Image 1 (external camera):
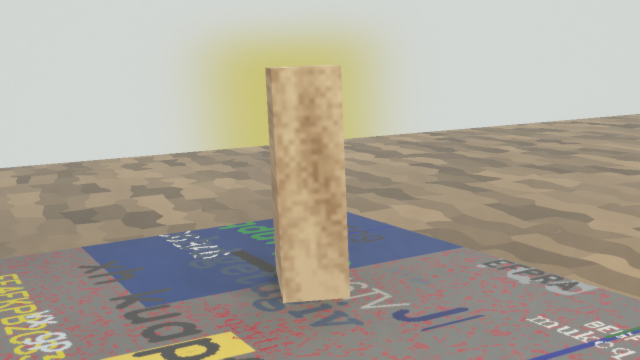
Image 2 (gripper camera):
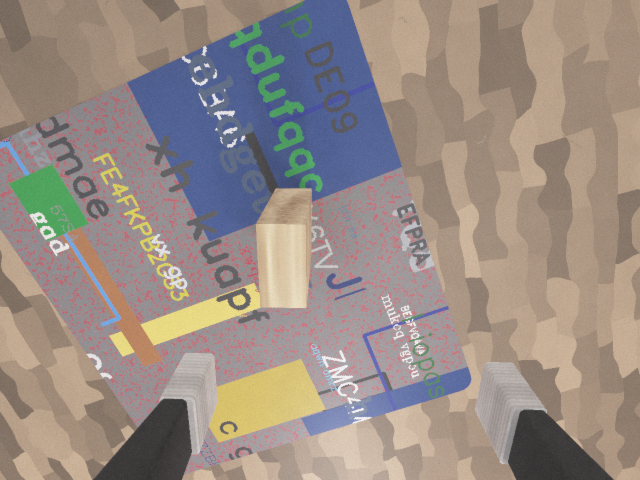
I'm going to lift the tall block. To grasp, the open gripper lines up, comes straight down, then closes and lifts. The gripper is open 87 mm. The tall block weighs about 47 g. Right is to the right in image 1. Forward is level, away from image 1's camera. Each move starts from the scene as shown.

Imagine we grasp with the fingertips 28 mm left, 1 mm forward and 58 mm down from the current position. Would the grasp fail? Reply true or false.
true

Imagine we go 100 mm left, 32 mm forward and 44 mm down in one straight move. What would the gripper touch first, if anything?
Nothing

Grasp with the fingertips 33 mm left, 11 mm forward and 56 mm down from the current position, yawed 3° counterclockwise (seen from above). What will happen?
The fingers miss it, and close on air.

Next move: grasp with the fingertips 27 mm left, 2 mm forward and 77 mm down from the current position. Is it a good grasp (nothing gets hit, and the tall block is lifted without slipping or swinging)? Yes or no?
Yes

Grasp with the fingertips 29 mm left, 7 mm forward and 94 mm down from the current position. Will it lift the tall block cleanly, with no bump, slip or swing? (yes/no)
yes

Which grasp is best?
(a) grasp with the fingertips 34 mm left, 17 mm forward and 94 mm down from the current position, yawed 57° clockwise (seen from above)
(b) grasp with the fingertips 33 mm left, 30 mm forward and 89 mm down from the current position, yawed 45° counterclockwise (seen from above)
(a)

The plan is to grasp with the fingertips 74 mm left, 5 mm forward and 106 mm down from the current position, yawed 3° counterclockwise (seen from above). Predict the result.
A finger hits the tall block on the way in.

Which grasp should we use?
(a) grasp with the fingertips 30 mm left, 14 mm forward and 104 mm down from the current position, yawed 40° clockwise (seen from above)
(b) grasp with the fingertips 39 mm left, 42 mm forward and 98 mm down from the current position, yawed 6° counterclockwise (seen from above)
(a)
